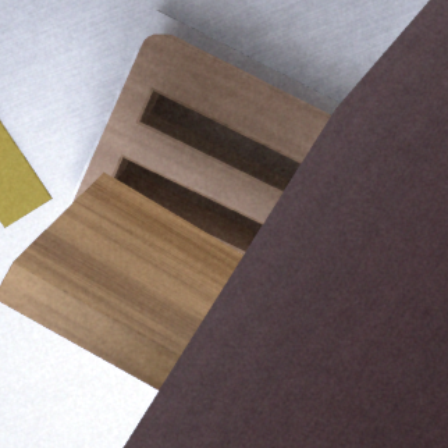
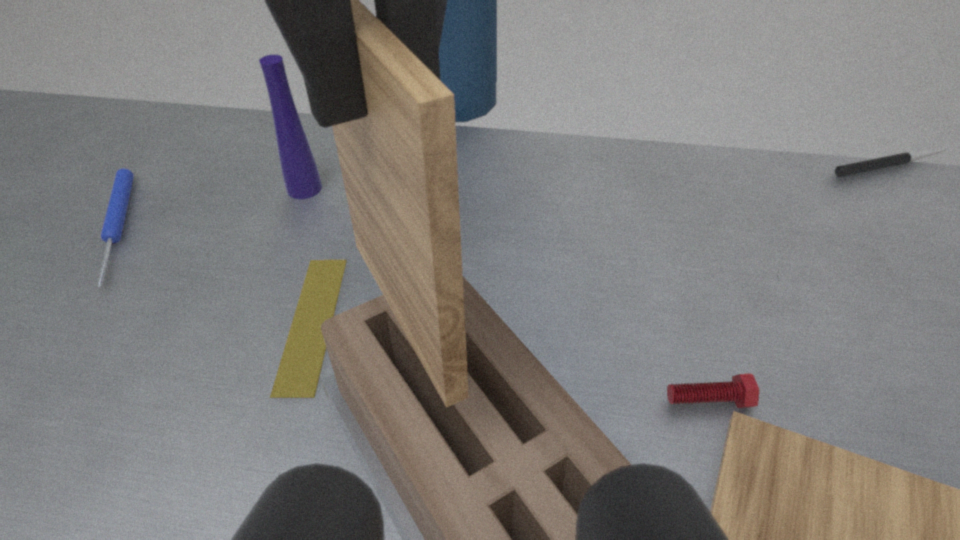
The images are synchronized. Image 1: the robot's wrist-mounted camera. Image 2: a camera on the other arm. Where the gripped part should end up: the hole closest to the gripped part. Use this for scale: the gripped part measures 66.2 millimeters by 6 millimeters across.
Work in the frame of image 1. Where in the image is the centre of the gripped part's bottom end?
(226, 260)
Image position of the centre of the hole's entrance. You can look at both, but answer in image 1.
(238, 231)
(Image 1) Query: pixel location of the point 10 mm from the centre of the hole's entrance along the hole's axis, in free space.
(238, 239)
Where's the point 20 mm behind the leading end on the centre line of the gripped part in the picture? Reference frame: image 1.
(225, 283)
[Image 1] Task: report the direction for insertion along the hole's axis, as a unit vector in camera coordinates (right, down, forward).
[0.00, -0.28, 0.96]
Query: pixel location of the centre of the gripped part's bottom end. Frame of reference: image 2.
(406, 314)
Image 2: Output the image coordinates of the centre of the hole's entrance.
(422, 382)
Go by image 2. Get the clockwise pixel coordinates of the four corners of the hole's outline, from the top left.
(363, 319), (385, 309), (494, 460), (469, 475)
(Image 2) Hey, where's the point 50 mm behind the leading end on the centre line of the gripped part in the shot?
(384, 163)
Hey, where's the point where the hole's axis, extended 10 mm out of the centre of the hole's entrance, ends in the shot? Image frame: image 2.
(419, 362)
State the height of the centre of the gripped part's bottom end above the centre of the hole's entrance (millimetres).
30.5 mm
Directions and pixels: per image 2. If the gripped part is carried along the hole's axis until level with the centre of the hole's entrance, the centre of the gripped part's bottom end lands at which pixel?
(415, 379)
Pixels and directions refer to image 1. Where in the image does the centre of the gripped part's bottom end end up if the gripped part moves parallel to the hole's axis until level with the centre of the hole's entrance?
(228, 231)
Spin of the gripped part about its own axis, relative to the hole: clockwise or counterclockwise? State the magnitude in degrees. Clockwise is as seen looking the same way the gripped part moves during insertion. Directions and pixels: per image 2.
clockwise, 5°
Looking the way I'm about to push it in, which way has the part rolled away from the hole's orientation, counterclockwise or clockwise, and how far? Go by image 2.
Clockwise, 5°.
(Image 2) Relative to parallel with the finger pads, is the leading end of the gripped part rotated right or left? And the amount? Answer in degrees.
0°
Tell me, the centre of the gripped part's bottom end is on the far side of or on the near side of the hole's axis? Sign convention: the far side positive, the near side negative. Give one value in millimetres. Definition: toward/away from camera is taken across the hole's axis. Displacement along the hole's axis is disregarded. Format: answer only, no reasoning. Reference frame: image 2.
1.5
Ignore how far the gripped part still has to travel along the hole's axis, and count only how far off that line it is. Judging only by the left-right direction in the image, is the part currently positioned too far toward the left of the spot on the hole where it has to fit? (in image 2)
Yes
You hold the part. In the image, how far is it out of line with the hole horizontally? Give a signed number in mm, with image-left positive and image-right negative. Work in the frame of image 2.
+1.9 mm
